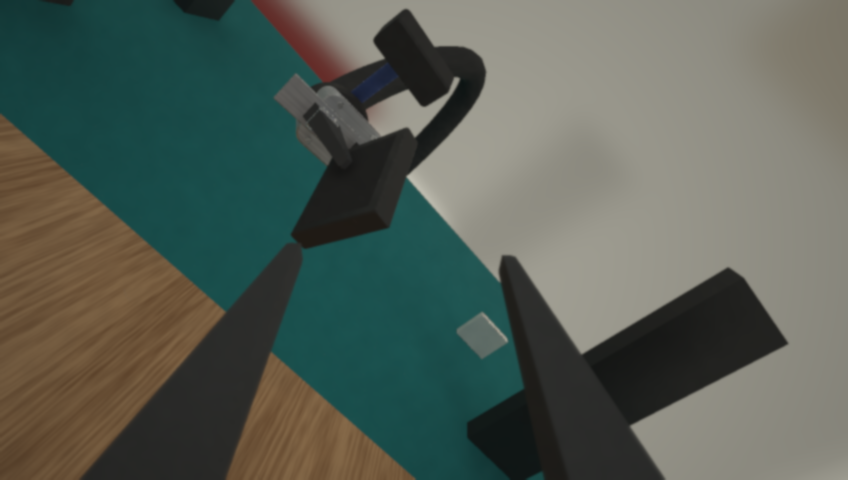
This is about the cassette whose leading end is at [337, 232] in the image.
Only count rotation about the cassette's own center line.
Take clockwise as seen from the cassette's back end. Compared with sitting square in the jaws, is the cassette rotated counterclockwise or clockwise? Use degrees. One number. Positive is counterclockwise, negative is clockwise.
13
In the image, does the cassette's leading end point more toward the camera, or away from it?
Toward
